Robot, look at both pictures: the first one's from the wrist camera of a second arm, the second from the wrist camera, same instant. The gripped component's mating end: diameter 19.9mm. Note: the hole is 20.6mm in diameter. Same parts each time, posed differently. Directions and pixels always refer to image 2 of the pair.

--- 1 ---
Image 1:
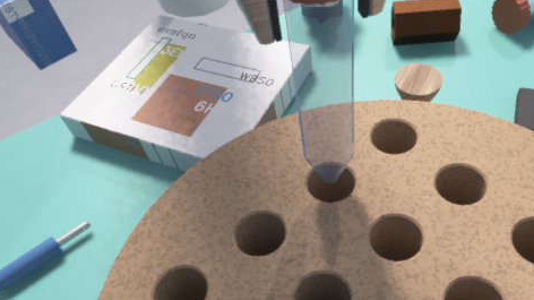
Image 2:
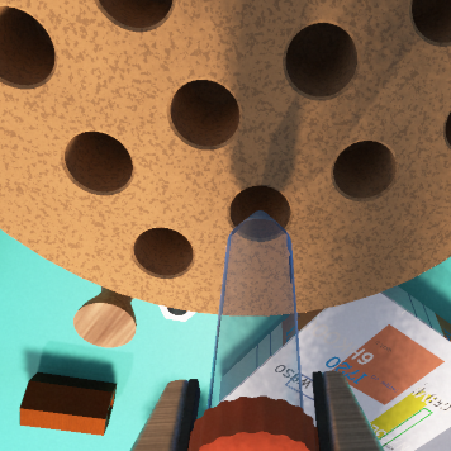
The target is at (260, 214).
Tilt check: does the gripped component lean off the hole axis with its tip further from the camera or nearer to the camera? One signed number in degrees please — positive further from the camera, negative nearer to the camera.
0.0
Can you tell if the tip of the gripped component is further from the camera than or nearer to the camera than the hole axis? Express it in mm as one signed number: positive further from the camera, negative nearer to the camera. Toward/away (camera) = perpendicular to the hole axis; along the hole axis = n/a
0.0
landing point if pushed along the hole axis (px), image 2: (260, 214)
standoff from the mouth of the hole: 1.7 mm

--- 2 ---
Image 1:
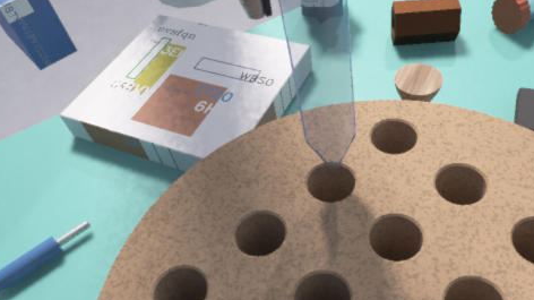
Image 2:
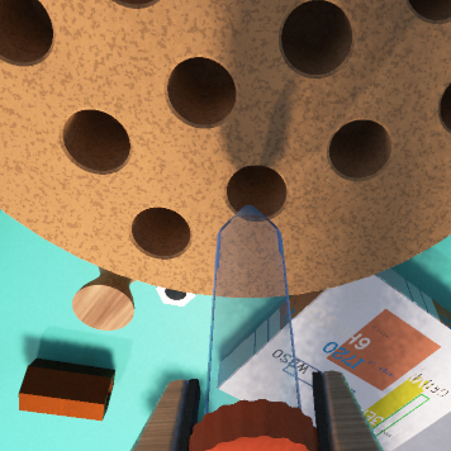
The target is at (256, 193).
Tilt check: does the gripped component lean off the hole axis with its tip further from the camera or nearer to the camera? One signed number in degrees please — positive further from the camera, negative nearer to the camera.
-1.7
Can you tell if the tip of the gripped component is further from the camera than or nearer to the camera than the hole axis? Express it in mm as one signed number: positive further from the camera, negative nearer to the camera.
+2.9
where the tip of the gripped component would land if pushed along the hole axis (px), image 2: (249, 201)
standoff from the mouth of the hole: 7.1 mm

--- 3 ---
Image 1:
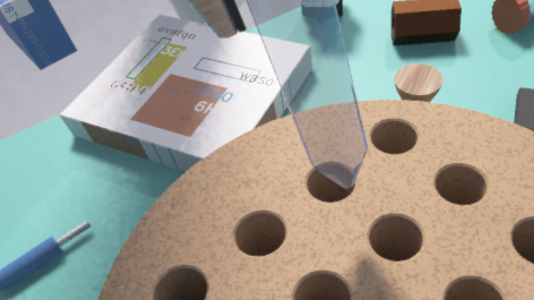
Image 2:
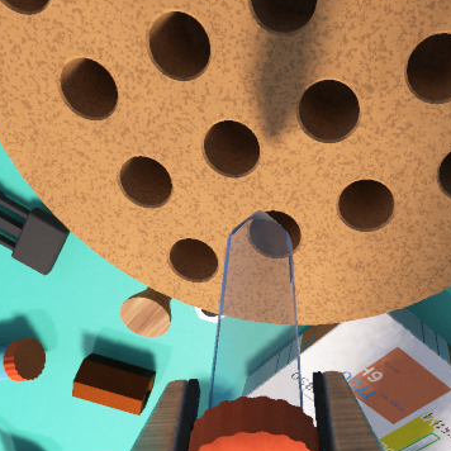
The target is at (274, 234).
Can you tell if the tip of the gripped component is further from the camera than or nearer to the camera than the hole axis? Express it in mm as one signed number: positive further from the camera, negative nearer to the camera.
-18.5
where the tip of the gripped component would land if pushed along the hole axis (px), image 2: (271, 188)
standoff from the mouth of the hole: 21.9 mm

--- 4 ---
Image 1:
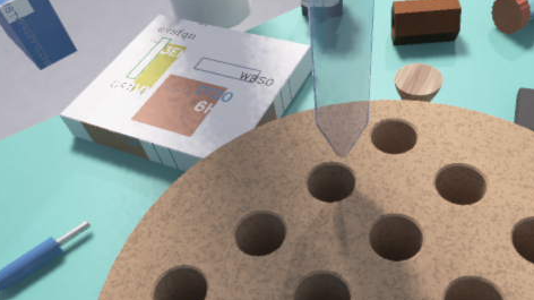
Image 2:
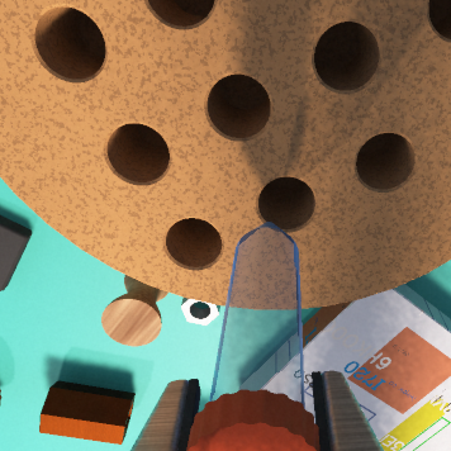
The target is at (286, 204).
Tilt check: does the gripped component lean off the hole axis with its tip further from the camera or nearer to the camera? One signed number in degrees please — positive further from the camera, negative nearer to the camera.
-1.9
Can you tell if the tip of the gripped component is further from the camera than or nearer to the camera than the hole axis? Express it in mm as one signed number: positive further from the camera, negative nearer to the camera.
+3.4
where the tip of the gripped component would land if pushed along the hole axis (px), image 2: (268, 213)
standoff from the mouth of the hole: 11.7 mm

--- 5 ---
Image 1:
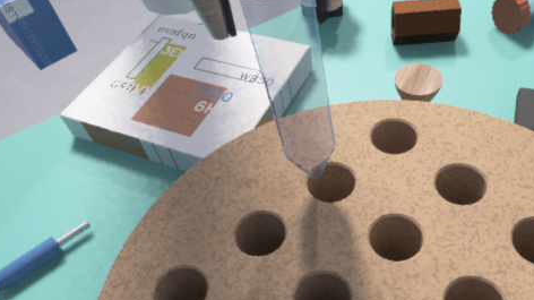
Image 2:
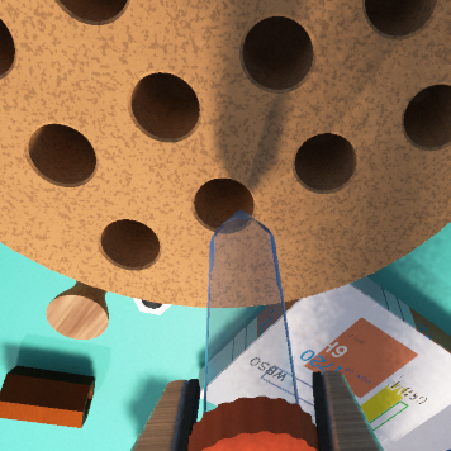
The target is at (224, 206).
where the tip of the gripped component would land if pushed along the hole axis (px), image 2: (241, 207)
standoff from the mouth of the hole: 6.3 mm
